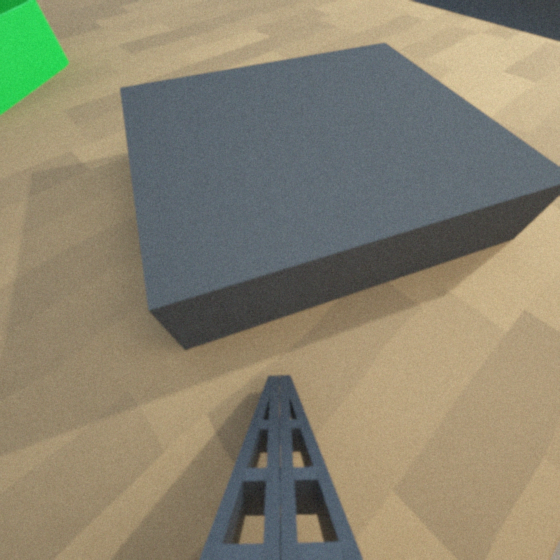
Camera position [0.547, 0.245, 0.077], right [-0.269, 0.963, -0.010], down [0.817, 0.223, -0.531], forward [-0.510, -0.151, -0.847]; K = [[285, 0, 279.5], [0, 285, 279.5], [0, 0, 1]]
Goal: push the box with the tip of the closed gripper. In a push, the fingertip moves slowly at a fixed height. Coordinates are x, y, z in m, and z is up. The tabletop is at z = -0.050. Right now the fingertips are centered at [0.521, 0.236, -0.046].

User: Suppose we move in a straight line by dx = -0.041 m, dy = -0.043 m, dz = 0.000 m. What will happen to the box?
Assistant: It slides, and turns clockwise by about 10° (seen from above).

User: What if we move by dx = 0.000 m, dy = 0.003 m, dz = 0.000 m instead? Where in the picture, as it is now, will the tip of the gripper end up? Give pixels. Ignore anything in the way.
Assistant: [285, 382]
